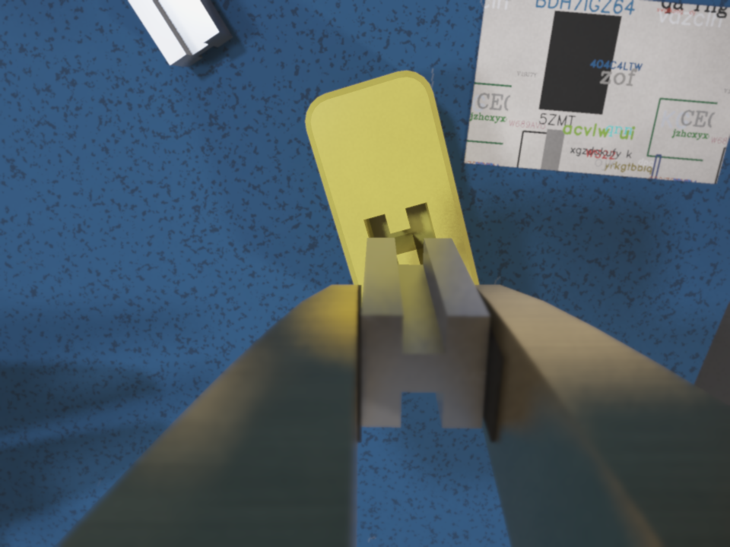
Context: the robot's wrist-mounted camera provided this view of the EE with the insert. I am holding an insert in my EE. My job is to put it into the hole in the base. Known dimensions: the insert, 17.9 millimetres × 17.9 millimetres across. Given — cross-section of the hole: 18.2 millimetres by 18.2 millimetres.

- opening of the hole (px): x=403, y=241
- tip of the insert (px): x=408, y=278
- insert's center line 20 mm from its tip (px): x=413, y=311
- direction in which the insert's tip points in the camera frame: [0.03, -0.31, 0.95]

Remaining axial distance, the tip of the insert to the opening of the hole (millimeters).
Unclear when looking along the axis: probably 37 to 55 mm. A look from the side would settle it.
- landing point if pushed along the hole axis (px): x=401, y=234

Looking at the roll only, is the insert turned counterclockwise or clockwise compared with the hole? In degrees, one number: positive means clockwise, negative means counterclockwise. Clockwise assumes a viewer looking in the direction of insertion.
16

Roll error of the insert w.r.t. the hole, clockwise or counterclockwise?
clockwise

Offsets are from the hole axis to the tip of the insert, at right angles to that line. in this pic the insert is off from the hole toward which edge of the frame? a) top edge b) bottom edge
a

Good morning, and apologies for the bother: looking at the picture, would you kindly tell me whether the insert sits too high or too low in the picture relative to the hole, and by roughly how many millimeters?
Too high, by 2.0 mm
